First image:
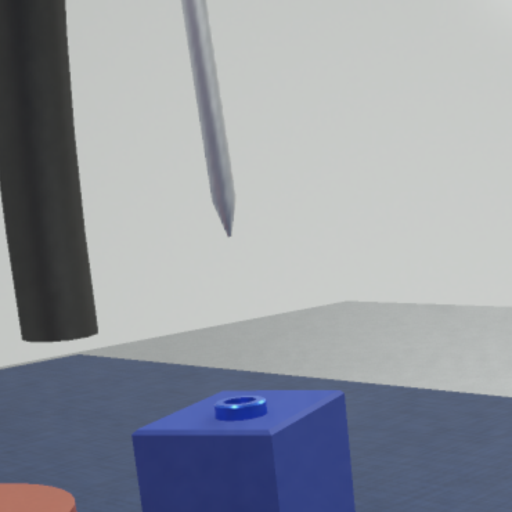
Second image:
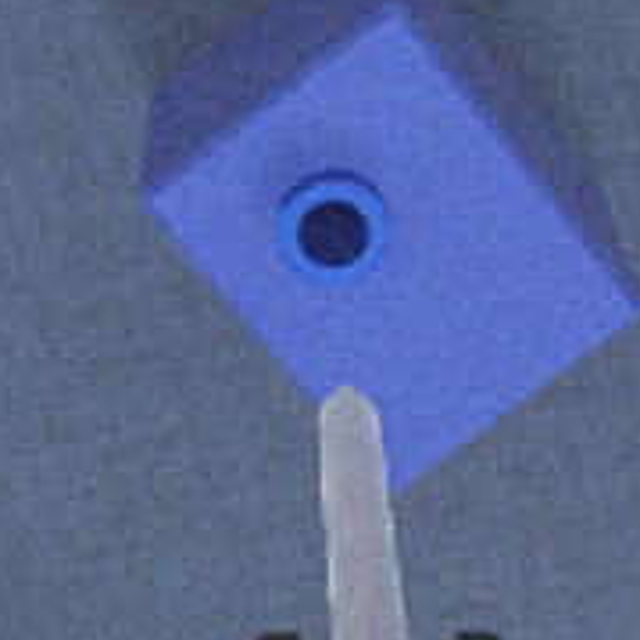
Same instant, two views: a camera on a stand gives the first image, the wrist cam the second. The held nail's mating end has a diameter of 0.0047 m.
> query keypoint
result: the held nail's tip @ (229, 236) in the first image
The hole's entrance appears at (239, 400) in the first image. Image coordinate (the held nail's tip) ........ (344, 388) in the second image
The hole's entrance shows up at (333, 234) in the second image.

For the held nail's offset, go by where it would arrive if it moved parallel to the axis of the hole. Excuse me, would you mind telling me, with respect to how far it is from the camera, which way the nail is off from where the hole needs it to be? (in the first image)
Too far from the camera

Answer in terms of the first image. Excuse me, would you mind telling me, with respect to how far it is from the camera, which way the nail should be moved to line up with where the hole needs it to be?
Nearer the camera
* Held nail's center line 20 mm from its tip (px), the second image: (354, 484)

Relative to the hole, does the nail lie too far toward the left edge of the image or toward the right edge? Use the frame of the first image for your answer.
It lies too far toward the right edge.

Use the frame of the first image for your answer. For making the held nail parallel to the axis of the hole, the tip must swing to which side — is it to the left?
Yes

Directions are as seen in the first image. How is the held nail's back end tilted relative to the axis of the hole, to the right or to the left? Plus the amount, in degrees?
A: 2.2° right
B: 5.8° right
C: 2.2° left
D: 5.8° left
C
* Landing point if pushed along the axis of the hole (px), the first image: (248, 399)
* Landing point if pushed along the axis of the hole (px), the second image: (334, 253)
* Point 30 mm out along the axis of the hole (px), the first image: (222, 249)

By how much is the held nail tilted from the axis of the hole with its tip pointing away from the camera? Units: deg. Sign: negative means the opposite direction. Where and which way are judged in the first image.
0.6

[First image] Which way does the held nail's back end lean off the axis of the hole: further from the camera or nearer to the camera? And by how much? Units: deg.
0.6° nearer
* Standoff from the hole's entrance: 32 mm
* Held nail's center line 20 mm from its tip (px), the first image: (213, 130)
